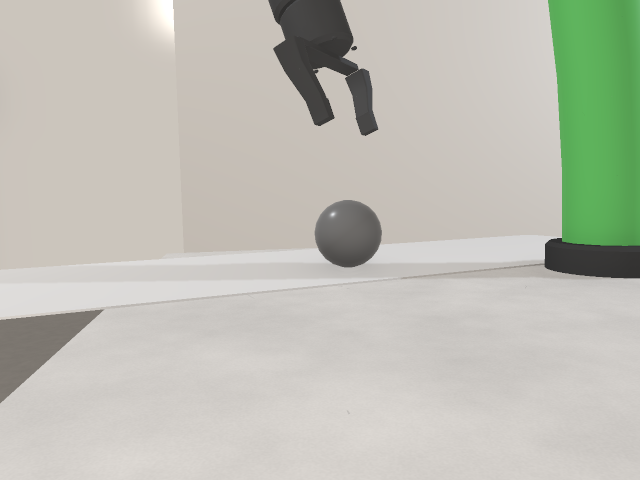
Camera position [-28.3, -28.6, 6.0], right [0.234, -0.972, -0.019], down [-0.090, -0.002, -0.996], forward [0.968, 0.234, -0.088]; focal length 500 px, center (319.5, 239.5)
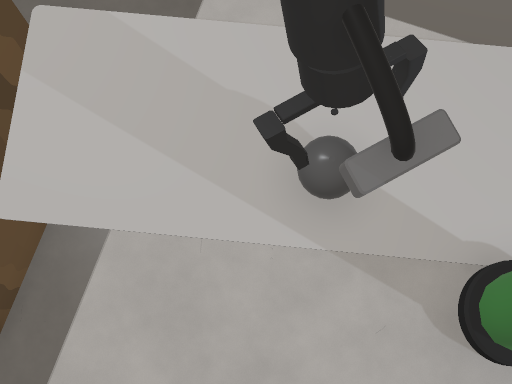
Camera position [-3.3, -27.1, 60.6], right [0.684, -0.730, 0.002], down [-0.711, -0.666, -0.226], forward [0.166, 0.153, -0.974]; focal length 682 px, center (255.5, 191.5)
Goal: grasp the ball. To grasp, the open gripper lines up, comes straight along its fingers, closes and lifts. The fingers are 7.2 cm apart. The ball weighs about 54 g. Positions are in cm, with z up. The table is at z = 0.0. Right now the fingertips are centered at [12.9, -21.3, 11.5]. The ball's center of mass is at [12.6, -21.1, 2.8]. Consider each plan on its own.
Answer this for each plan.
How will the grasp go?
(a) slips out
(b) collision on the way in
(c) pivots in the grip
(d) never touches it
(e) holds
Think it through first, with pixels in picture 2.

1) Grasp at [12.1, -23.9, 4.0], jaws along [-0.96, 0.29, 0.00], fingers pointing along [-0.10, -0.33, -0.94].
Open fingertips: [314, 209] and [386, 168]
Their height above the table: 4.0 cm
Way in: clear.
The fingers overlap it by 1.3 cm from their tips.
They meet a corner or a slope.
That's too steep for friction to hold.
Answer: a

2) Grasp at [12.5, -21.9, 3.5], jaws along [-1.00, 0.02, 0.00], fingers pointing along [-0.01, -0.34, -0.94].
Open fingertips: [307, 201] and [363, 143]
Their height above the table: 3.5 cm
Way in: clear.
The fingers overlap it by 2.4 cm from their tips.
Width at the pads: 5.3 cm
Once gripped, the pads press on it about 10° from head-on.
Weight: about 54 g
Center of mass: [328, 167]
The pads can hold that.
Answer: e

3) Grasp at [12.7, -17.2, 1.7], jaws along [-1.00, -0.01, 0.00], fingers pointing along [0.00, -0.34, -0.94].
Open fingertips: [269, 168] and [323, 112]
Their height above the table: 1.7 cm
Way in: clear.
Between the pads: nothing. They close 0.6 cm to the side of it.
Answer: d
